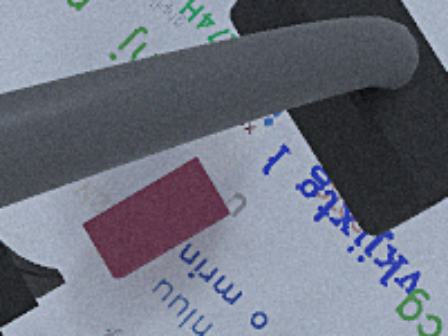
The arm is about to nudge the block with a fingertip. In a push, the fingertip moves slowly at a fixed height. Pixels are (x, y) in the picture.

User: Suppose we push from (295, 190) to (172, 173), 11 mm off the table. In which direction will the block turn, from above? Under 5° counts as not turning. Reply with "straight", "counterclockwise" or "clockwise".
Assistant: counterclockwise
